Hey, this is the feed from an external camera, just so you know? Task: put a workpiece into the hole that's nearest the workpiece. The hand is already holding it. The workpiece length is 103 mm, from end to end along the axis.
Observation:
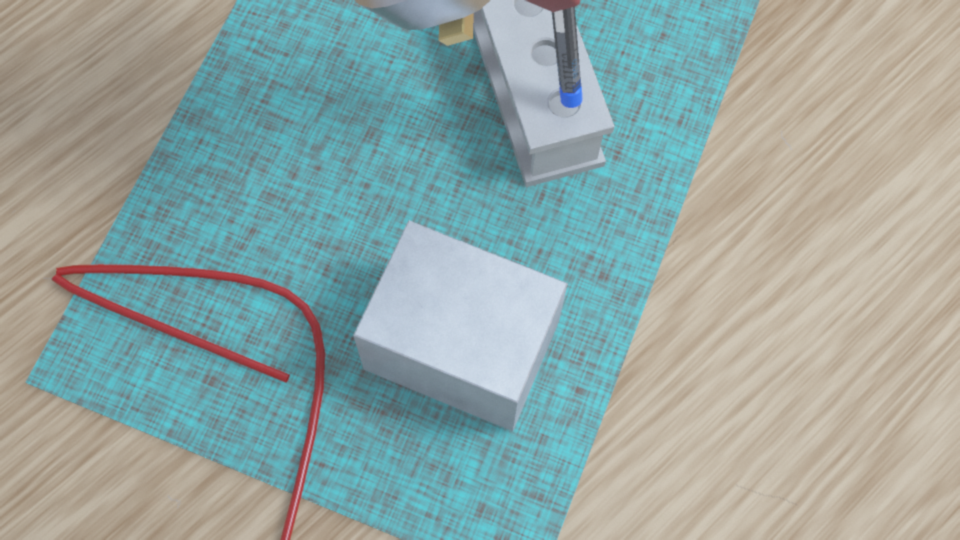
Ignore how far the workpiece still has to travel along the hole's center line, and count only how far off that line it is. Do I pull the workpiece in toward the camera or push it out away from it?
Push it out away from the camera, 2 mm.
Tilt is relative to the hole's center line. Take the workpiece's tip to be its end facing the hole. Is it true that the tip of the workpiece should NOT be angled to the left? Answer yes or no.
no
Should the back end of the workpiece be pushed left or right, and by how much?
Right, 10°
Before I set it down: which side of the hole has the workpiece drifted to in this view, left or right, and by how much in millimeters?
Right, 3 millimeters
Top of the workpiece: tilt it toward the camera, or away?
Toward
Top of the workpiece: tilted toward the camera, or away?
Away
